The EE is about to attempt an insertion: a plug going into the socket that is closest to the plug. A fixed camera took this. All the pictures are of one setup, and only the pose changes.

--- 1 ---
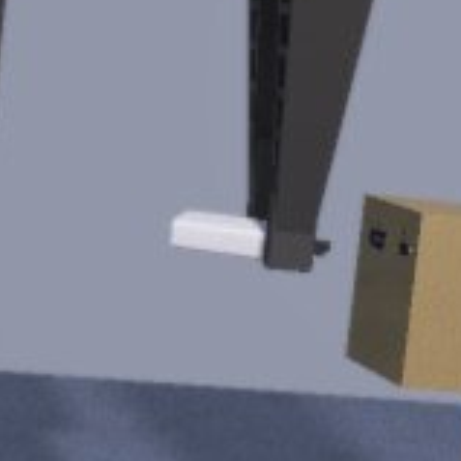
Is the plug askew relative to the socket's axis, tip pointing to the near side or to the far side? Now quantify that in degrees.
30° to the near side
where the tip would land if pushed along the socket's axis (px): [399, 255]
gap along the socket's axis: 18.7 mm

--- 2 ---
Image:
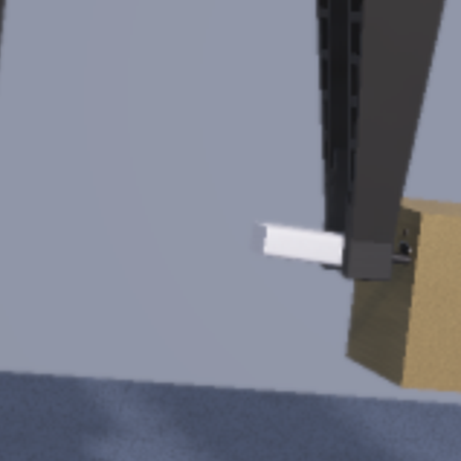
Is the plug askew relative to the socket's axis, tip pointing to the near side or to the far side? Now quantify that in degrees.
2° to the far side
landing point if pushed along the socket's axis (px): [406, 259]
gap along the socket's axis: 0.3 mm

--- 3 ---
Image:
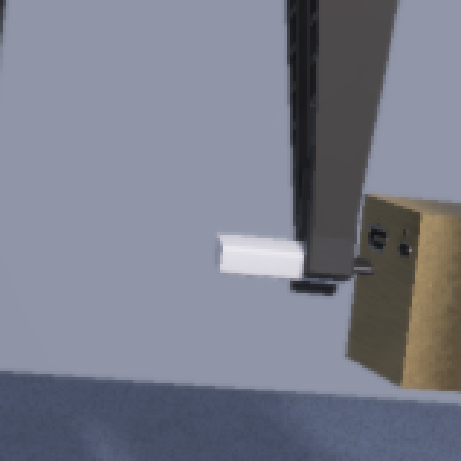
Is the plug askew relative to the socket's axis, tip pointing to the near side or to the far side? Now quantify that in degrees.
5° to the near side
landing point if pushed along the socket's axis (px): [401, 270]
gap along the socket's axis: 7.8 mm

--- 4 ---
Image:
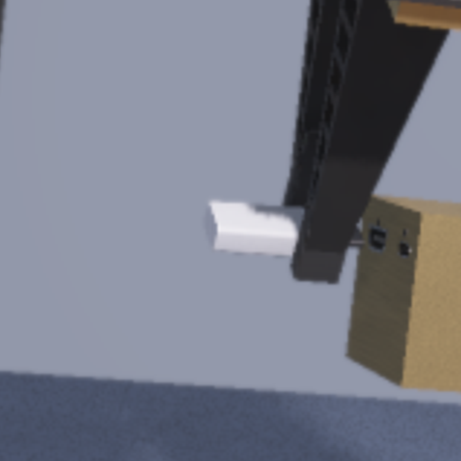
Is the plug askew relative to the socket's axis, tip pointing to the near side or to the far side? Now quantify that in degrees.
2° to the far side
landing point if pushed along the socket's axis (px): [405, 241]
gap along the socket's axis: 11.7 mm

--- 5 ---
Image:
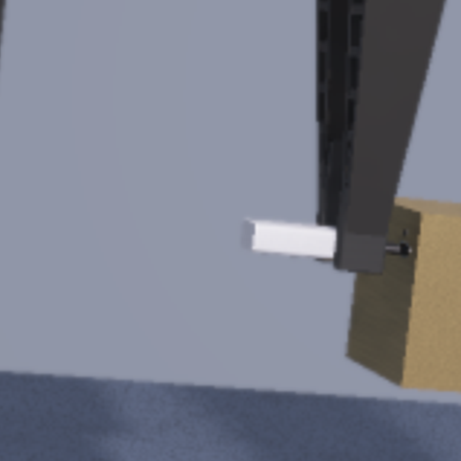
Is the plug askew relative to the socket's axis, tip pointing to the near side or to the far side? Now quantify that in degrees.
0°
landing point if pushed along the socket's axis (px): [404, 249]
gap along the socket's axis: 1.9 mm

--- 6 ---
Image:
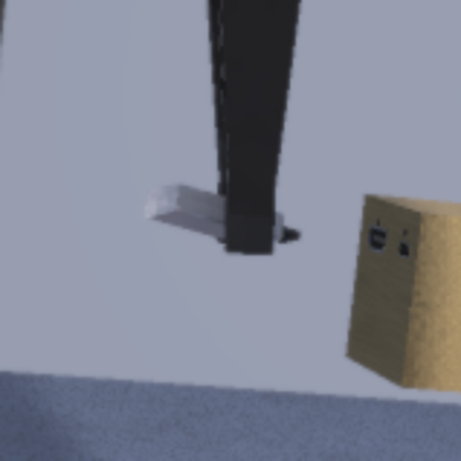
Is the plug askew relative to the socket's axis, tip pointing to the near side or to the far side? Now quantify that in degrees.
19° to the far side
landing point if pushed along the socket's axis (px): [405, 247]
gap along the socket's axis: 29.3 mm

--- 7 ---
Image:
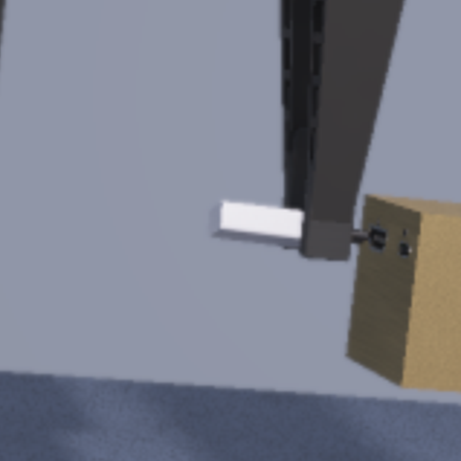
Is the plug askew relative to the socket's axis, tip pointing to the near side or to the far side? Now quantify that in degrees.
1° to the far side
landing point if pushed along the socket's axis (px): [405, 241]
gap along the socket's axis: 10.7 mm

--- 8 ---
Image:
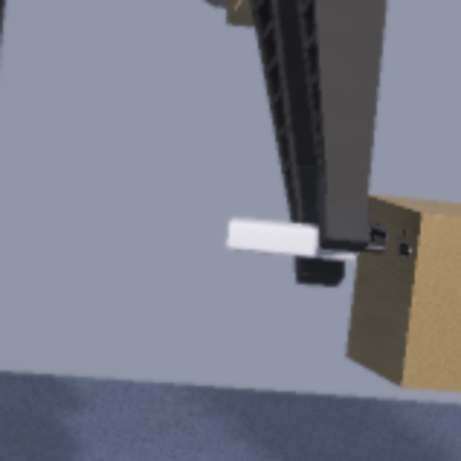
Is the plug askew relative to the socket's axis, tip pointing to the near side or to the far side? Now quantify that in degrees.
17° to the near side
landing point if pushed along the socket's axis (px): [408, 250]
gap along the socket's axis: 6.0 mm
